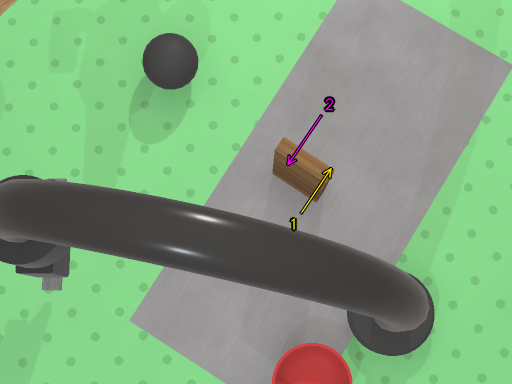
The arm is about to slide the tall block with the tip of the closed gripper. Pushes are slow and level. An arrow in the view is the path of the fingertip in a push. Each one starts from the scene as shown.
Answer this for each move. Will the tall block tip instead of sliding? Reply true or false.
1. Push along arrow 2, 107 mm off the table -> true
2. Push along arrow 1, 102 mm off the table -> true
